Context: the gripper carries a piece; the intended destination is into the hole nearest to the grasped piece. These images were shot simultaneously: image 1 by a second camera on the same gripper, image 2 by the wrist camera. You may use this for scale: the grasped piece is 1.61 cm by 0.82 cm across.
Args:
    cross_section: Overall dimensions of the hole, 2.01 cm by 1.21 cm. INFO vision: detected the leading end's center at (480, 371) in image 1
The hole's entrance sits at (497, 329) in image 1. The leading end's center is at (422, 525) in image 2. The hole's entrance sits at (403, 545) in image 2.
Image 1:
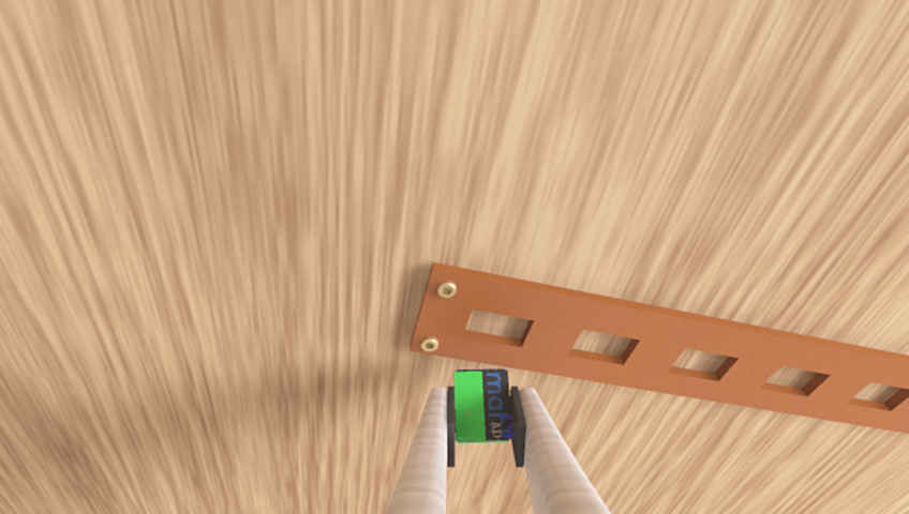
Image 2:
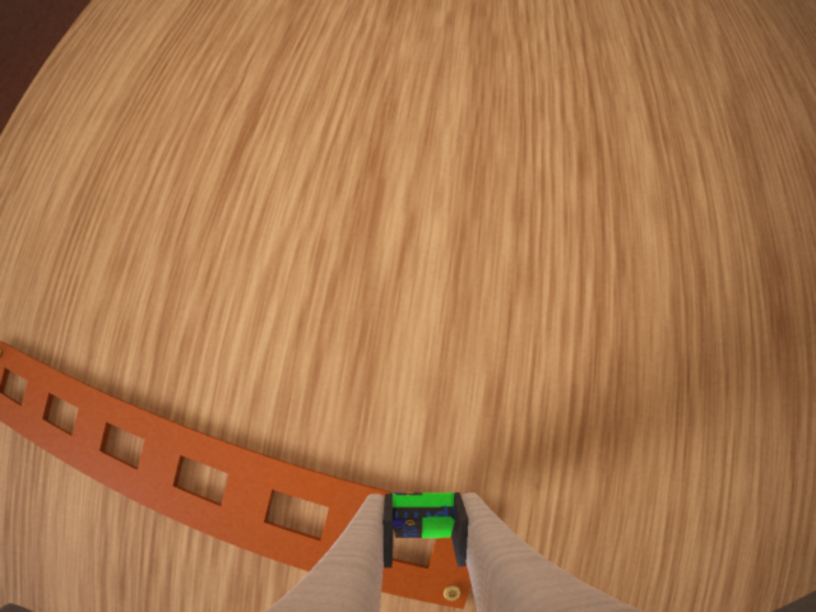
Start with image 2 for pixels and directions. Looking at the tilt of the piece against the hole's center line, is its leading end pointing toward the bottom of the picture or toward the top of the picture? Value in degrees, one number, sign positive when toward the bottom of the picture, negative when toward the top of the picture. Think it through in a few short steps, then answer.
Leading end at (422, 525)
20 mm back along its center line: (423, 506)
If it were straight, that would be at (424, 540)
The difference has a component of 32.6 px toward the top of the picture
At about 3.66 px/mm, that's 32.6 / 3.66 = 8.9 mm
Its rear end leans asin(8.9 / 20) = 26° that way, so its leading end points toward the bottom of the picture
So: 26

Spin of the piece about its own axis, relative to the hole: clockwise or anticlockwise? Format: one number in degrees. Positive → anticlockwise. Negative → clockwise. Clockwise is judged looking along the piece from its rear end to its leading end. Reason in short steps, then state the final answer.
Across its leading end, its midline runs from (398, 525) to (446, 525)
Matched to the hole, that would run from (399, 520) to (445, 530)
So it's rolled about 14° anticlockwise
So: 14

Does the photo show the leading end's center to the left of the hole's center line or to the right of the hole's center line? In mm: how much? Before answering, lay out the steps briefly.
Leading end at (422, 525), hole at (403, 545)
Gap along the axis ≈ 9.9 mm
Pushed straight in, it lands at (421, 520)
Its miss has a component of 18.7 px to the right
Scale that way ≈ 3.11 px/mm
Offset = 18.7 / 3.11 = 6.0 mm
So: 6.0 mm right

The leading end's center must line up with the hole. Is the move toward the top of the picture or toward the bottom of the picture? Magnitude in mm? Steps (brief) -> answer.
Leading end at (422, 525), hole at (403, 545)
Gap along the axis ≈ 9.9 mm
Pushed straight in, it lands at (421, 520)
Its miss has a component of 25.3 px toward the top of the picture
Scale that way ≈ 2.92 px/mm
Offset = 25.3 / 2.92 = 8.7 mm
So: 8.7 mm down
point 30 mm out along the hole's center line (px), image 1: (508, 408)
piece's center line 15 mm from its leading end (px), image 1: (482, 422)
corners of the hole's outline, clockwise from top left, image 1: (472, 309), (534, 320), (521, 347), (462, 337)
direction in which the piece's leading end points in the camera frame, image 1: [-0.03, -0.88, 0.48]
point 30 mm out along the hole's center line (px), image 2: (401, 571)
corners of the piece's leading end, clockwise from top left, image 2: (399, 516), (445, 515), (446, 535), (398, 535)
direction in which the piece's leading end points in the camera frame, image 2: [0.03, 0.67, 0.74]
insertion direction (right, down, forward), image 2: [0.02, 0.27, 0.96]
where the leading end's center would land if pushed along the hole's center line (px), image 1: (478, 348)
